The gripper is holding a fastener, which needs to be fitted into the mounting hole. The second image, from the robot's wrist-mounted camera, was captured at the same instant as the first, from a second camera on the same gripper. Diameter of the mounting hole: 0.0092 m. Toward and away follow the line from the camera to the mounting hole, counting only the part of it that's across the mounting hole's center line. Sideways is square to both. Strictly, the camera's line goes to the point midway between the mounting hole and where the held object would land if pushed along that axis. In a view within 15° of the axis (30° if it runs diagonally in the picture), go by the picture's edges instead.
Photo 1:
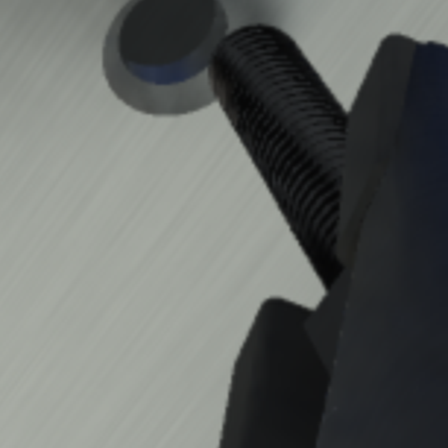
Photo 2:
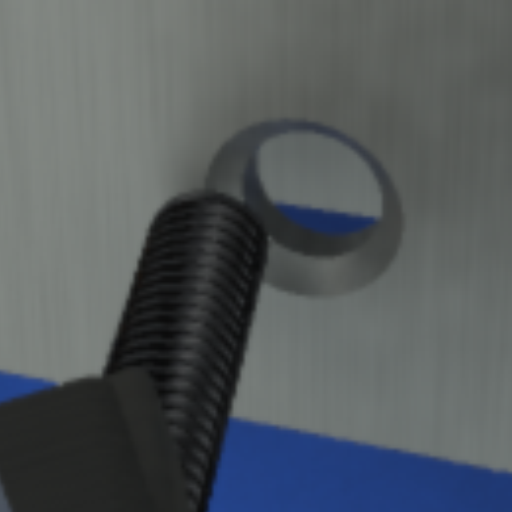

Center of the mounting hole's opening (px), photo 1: (181, 46)
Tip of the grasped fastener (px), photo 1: (254, 67)
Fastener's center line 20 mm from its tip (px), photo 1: (322, 173)
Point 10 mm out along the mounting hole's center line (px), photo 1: (224, 111)
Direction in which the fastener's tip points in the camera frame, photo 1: [-0.32, -0.42, 0.85]
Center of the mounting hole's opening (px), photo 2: (301, 210)
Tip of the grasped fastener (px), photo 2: (209, 238)
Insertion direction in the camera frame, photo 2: [0.47, -0.55, 0.69]
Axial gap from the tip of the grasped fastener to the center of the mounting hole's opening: 2.1 mm
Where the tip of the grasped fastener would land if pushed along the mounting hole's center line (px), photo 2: (220, 222)
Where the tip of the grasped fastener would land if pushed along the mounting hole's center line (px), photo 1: (245, 54)
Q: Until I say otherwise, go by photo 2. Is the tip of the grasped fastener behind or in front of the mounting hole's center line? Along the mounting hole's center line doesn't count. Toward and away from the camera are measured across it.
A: Behind
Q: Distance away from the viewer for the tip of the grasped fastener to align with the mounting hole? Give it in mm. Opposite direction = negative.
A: -4.2
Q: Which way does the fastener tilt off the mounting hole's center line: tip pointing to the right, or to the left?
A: Left
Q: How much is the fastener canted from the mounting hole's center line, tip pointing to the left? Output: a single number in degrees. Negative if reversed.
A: 11
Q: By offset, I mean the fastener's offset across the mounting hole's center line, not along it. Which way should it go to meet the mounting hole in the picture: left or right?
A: Right
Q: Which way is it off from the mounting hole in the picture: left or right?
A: Left
